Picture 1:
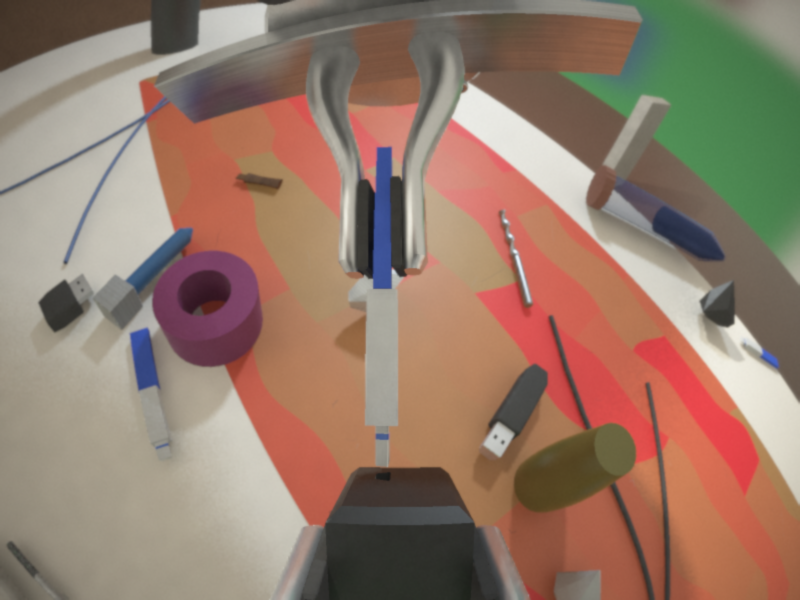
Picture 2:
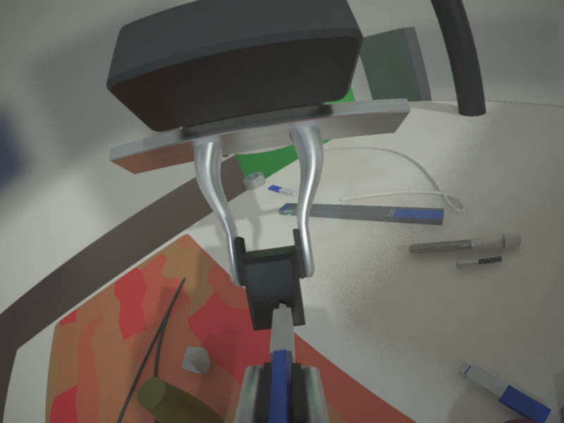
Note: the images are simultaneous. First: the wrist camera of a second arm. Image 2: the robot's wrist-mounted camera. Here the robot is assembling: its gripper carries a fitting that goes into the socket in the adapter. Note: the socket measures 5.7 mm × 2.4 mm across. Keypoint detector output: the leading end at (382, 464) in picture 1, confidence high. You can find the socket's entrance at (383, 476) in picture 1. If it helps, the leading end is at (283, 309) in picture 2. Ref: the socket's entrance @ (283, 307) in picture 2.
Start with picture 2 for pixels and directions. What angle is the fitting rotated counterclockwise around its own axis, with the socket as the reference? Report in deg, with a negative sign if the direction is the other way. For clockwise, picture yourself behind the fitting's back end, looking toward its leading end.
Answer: 0
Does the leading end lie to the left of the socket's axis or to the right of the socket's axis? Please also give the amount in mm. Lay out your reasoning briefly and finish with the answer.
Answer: Leading end at (283, 309), socket at (283, 307)
Gap along the axis ≈ 2.0 mm
Pushed straight in, it lands at (284, 307)
Its miss has a component of 0.3 px right
Scale that way ≈ 3.13 px/mm
Offset = 0.3 / 3.13 = 0.1 mm
Answer: Right, 0.1 mm
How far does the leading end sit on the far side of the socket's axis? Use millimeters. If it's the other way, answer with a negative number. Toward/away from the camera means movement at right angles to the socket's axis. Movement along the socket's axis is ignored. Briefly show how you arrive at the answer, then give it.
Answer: Picture 2: leading end at (283, 309), socket at (283, 307)
Picture 1: leading end at (382, 464), socket at (383, 476)
Let g be the gap along the axis, d the offset away from picture 2's camera, and s the offset to the right in picture 2
s ≈ 0.1 mm
In picture 2 it looks 0.8 mm out along the axis: 0.38 g + 0.93 d = 0.8
In picture 1 it looks 1.9 mm out along the axis: 0.97 g + 0.24 d + 0.06 s = 1.9
Solving: g = 1.9 mm, d = 0.1 mm
Answer: +0.1
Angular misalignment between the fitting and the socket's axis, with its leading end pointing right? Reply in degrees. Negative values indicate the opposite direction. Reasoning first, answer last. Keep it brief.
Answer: Leading end at (283, 309)
30 mm back along its center line: (282, 370)
If it were straight, that would be at (280, 362)
The difference has a component of 2.7 px right
At about 4.69 px/mm, that's 2.7 / 4.69 = 0.6 mm
Its back end leans asin(0.6 / 30) = 1° that way, so its leading end points left
Answer: -1
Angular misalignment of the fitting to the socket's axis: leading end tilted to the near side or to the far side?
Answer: Near side
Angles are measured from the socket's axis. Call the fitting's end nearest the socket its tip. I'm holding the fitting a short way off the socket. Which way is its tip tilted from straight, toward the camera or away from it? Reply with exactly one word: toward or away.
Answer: toward
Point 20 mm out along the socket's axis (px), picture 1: (383, 353)
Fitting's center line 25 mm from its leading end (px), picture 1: (382, 312)
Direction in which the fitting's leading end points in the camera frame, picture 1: [0.00, 0.96, -0.28]
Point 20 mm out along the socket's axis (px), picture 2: (281, 336)
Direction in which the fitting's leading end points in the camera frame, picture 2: [0.01, -0.11, 0.99]
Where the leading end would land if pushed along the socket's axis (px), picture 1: (382, 476)
